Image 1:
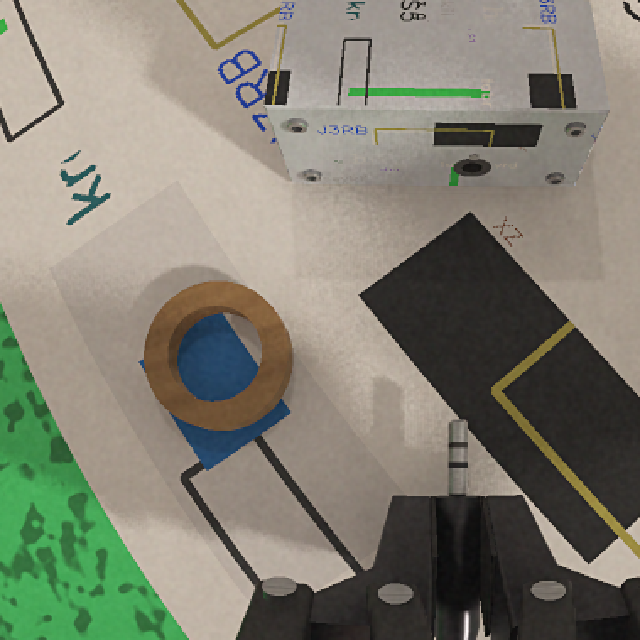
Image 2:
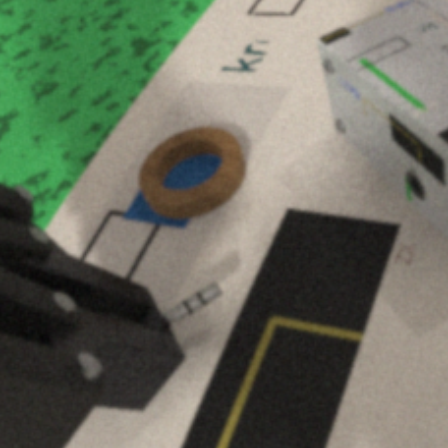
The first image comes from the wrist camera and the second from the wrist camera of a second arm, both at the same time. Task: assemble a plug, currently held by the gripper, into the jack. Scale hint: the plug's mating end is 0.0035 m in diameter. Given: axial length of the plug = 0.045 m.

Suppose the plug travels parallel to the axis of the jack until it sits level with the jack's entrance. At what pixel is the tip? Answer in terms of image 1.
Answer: [456, 166]

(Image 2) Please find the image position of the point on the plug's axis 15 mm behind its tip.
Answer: [162, 323]

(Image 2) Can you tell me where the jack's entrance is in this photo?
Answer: [415, 185]

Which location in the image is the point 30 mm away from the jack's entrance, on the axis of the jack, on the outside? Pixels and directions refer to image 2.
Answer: [308, 249]

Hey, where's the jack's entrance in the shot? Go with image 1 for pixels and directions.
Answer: [472, 167]

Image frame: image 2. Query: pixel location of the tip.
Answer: [219, 287]

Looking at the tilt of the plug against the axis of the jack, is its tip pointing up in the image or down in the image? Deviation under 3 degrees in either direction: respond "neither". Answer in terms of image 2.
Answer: neither

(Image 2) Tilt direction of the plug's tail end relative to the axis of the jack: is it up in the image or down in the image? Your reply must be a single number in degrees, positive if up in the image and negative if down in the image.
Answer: -1

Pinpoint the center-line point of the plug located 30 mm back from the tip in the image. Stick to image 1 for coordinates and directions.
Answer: [456, 582]

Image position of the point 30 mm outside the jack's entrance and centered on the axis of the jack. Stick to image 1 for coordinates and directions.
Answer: [475, 308]

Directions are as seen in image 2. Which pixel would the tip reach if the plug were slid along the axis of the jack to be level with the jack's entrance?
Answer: [407, 176]

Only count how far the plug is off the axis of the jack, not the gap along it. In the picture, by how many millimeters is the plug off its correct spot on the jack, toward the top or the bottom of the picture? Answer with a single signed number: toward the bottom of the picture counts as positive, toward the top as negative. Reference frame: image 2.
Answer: -2.9 mm

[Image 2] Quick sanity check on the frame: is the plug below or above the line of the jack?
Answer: Above

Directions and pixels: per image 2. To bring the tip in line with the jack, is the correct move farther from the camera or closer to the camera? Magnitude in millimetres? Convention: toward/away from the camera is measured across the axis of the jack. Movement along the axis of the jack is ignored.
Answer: Closer, 1.8 mm

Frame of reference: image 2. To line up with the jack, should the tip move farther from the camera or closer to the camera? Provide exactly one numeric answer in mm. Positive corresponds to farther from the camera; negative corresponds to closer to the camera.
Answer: -1.8

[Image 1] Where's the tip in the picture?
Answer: [458, 420]

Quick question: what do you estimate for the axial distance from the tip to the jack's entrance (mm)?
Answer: 51.4 mm

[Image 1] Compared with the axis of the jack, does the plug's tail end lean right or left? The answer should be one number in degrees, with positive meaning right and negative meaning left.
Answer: 0
